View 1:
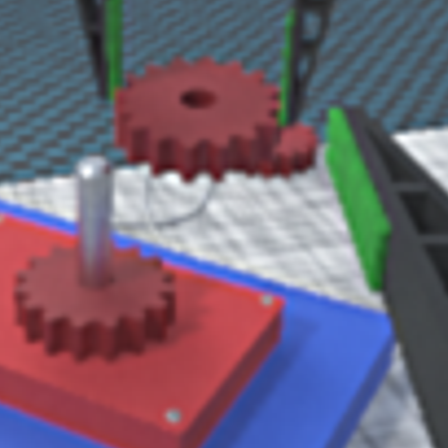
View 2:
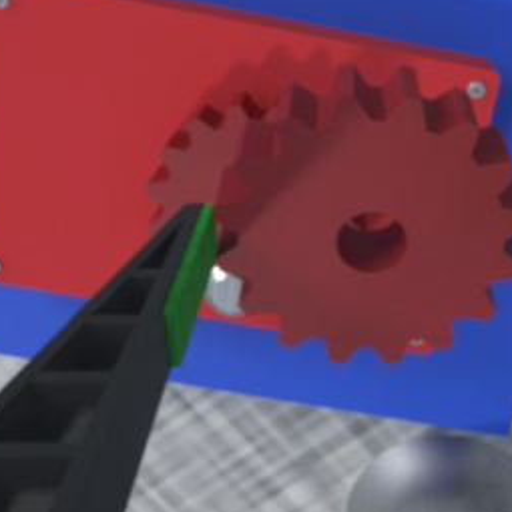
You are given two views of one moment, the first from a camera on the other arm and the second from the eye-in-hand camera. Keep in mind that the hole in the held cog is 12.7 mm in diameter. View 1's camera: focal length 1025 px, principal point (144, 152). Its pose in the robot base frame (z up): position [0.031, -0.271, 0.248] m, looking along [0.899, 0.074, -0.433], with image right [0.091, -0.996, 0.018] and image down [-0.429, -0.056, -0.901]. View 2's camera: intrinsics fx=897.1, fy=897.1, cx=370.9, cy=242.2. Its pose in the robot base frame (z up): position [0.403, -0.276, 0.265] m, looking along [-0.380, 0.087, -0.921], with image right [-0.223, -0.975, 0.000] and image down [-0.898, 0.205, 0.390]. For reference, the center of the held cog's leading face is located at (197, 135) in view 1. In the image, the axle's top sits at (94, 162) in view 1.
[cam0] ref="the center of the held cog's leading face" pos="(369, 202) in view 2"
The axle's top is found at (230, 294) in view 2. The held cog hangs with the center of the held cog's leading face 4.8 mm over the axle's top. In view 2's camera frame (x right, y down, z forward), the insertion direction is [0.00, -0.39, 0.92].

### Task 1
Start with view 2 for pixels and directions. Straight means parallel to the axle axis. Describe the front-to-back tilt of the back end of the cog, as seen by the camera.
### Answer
Leaning away from the camera
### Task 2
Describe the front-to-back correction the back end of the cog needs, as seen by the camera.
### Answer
Leaning toward the camera
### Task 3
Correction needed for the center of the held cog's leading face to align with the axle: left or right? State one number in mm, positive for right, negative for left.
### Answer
-23
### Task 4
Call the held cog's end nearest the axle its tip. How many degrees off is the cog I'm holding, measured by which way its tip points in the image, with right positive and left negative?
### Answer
-3°
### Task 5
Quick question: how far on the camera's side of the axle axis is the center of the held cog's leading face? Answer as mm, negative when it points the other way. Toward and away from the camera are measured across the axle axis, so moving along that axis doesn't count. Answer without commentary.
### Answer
27
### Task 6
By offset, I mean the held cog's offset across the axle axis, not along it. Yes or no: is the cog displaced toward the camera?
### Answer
Yes
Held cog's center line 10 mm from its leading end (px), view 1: (198, 110)
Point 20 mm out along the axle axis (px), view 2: (215, 342)
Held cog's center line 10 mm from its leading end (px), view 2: (371, 229)
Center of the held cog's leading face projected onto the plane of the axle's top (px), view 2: (369, 193)
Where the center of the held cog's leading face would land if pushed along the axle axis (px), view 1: (196, 148)
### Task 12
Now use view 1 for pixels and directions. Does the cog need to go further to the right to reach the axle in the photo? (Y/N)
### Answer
N
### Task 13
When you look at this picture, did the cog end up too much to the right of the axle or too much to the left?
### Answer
right
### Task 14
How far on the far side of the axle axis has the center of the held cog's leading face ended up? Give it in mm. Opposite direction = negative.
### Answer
12
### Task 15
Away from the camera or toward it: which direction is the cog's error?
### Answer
Away from the camera.
